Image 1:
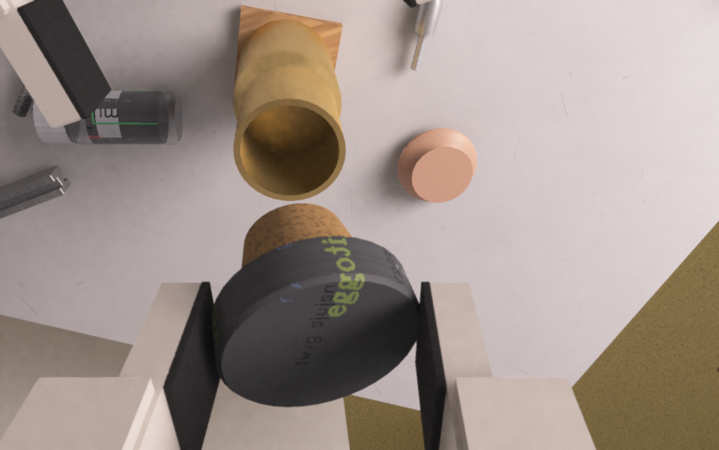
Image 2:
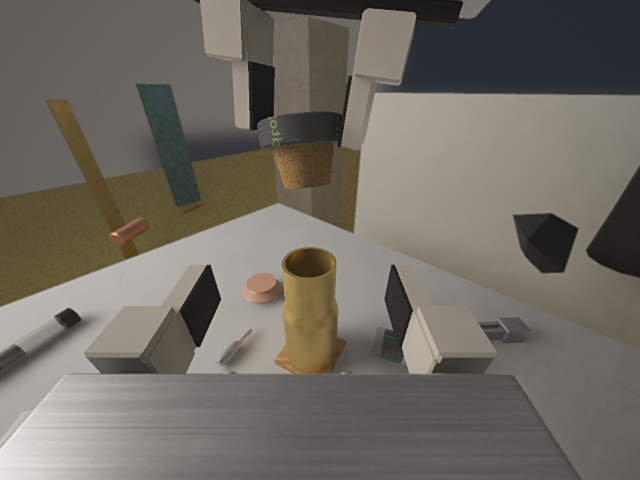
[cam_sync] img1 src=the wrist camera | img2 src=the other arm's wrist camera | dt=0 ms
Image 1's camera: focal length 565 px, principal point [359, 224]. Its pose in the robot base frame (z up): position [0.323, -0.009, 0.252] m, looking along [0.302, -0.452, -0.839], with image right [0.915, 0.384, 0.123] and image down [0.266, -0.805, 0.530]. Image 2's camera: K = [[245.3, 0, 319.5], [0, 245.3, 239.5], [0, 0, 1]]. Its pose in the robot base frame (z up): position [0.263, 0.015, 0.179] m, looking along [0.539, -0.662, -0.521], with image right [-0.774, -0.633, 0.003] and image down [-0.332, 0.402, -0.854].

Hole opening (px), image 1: [290, 152]
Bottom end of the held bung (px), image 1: [294, 242]
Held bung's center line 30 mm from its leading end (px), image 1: [321, 338]
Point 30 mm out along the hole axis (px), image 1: [292, 197]
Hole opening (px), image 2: [309, 261]
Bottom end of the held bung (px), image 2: [307, 185]
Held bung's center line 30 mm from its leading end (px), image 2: [301, 126]
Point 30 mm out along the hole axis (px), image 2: [308, 221]
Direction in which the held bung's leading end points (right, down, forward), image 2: [0.09, 0.94, 0.32]
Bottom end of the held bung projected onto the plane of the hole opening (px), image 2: [309, 261]
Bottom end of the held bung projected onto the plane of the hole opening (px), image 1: [290, 152]
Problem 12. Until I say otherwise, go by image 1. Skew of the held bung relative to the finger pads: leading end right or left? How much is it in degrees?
Left, 16°
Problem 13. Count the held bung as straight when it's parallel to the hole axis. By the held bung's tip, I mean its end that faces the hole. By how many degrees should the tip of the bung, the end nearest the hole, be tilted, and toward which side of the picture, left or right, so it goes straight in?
9° to the right
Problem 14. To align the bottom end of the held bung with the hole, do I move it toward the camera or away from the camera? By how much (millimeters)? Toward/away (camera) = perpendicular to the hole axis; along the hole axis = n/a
Toward, 0.1 mm
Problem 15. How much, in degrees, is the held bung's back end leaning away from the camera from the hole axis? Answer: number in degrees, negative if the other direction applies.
11
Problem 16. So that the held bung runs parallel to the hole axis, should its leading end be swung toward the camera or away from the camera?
Away
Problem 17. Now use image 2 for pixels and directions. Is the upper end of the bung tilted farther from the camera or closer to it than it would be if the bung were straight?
farther
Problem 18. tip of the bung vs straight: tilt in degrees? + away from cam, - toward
-13°
